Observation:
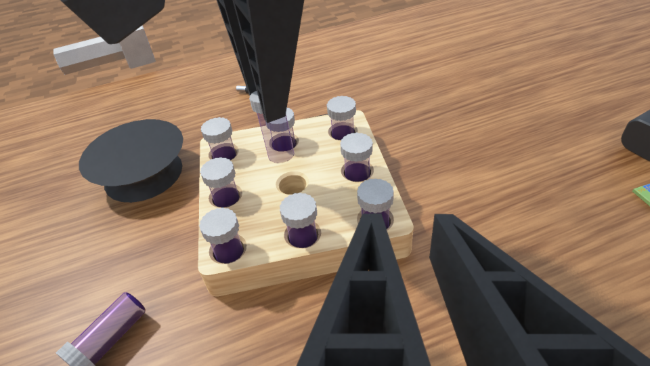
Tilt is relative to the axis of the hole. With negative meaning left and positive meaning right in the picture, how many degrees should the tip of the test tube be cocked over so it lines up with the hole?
-2°
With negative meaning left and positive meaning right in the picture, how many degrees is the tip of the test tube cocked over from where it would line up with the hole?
2°
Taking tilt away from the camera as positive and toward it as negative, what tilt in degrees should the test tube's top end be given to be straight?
-8°
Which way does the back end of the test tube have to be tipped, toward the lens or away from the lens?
Toward the lens
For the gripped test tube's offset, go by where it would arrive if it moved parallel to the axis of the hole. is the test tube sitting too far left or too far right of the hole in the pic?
too far left
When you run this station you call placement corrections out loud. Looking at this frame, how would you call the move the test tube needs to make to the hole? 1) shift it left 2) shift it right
2
